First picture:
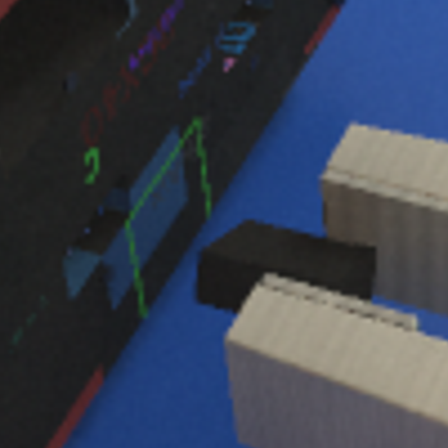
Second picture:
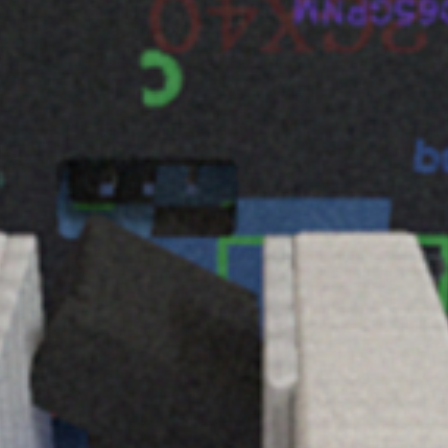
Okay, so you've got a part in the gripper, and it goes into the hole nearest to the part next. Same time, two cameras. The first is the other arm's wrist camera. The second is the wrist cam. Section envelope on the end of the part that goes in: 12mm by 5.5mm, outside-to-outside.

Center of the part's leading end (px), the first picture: (219, 258)
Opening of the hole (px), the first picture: (98, 235)
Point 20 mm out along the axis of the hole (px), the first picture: (281, 288)
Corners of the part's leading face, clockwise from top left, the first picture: (198, 249), (246, 216), (239, 268), (191, 303)
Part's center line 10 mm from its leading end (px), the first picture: (315, 282)
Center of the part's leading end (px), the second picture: (157, 286)
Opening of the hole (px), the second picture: (147, 198)
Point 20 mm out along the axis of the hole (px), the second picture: (124, 344)
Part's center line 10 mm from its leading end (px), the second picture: (153, 369)
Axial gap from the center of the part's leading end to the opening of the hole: 12.7 mm
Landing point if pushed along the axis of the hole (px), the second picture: (168, 200)
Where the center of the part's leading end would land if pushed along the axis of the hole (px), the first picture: (106, 225)
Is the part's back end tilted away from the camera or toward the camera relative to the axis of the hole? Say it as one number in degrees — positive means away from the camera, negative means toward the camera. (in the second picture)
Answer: -1
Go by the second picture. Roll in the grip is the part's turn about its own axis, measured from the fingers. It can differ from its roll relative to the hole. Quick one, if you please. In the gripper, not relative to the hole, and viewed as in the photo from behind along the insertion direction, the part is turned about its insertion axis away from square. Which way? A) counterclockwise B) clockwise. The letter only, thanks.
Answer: B
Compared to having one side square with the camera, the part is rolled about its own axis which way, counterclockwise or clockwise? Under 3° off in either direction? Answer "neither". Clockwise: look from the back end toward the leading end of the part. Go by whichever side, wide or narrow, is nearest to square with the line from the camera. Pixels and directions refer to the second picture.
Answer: Clockwise
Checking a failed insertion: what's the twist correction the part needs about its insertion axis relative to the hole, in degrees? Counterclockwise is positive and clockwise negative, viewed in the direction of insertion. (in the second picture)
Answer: 30°
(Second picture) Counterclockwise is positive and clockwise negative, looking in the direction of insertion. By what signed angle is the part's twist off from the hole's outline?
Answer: -30°
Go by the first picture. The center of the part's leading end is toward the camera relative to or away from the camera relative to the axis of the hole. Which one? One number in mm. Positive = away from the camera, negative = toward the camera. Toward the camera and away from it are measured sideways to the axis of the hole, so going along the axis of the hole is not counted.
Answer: 1.0
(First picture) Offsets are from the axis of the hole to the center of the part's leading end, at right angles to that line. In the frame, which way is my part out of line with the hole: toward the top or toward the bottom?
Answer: top
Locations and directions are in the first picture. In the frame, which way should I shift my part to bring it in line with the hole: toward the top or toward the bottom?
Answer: bottom
